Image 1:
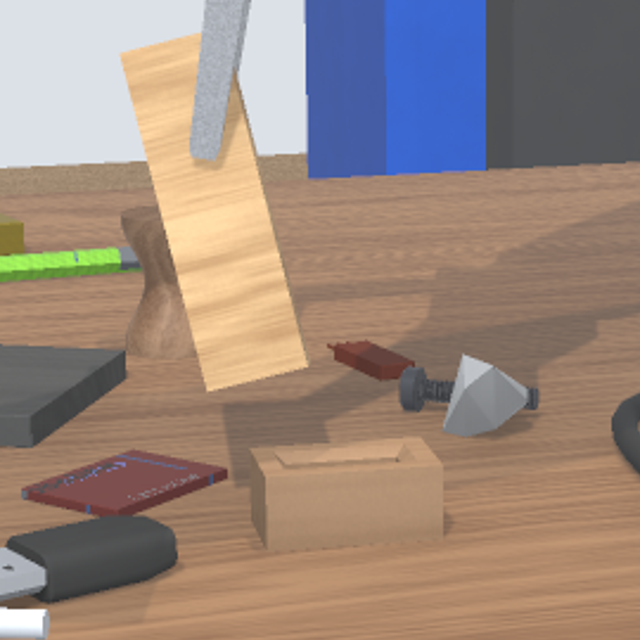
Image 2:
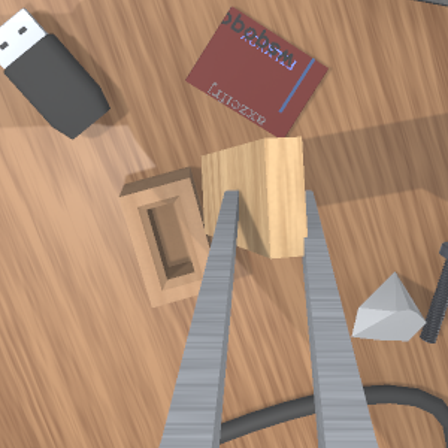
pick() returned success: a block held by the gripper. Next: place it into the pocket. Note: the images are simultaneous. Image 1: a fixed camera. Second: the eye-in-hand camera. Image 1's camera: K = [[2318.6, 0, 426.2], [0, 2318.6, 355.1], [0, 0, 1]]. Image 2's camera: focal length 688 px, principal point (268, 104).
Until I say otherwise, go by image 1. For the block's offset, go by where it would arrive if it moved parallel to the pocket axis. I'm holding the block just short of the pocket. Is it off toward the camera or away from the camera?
It's off away from the camera.
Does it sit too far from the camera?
Yes.
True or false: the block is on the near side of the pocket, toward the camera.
False
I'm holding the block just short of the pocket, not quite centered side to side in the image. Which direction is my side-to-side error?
Leftward.
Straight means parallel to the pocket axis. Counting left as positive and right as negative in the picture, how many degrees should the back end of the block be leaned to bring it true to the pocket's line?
-13°
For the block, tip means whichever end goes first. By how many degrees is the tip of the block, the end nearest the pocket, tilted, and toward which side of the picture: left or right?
13° to the right
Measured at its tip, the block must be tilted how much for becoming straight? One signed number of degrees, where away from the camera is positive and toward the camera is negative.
+10°
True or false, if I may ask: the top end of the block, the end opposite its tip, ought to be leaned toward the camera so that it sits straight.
True
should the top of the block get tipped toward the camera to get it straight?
yes
